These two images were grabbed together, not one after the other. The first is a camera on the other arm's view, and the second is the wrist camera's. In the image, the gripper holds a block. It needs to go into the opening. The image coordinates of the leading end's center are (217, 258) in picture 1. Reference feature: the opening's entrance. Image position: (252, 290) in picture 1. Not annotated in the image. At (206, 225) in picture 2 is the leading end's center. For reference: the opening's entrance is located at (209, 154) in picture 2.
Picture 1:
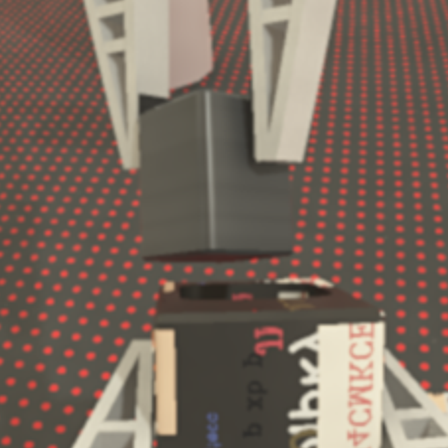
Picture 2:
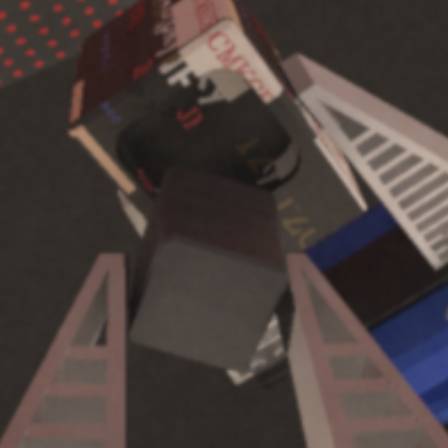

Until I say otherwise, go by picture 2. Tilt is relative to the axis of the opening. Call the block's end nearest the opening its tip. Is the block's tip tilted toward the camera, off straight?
No.
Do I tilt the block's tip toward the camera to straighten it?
Yes.
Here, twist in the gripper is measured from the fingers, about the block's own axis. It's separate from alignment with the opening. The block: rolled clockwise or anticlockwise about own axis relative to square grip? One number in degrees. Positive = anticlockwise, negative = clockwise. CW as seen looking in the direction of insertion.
-16.5
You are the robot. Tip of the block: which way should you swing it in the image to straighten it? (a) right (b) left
b
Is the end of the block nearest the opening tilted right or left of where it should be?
right
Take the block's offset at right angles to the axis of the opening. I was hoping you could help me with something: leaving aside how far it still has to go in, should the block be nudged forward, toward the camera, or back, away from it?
forward
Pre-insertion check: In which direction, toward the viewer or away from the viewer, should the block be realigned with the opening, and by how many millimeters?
Toward the viewer, 10 mm
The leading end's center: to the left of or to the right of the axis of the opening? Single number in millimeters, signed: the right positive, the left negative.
-3
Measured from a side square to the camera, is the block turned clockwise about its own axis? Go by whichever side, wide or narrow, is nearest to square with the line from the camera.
Yes
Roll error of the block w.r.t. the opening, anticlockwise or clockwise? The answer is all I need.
Anticlockwise
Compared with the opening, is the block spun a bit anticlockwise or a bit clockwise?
anticlockwise
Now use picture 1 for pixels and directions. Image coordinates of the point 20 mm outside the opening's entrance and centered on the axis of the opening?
(250, 184)
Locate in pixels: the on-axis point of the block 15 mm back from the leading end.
(214, 175)
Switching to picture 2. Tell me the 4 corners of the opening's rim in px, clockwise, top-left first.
(102, 141), (230, 55), (312, 166), (190, 243)
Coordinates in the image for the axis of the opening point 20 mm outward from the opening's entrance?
(220, 215)
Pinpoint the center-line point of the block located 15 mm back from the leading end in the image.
(206, 267)
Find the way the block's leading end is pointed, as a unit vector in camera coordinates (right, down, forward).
[0.09, -0.32, 0.94]
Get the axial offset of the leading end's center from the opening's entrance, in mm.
7
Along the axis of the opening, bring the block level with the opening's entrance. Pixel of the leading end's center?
(203, 205)
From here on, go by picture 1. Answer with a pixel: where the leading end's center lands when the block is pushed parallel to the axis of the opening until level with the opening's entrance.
(217, 296)
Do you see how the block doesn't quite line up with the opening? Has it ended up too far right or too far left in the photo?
It's ended up too far left.
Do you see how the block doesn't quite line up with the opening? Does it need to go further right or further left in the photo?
It needs to go further right.
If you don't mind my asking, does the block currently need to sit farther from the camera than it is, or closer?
farther
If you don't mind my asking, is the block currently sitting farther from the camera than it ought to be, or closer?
closer
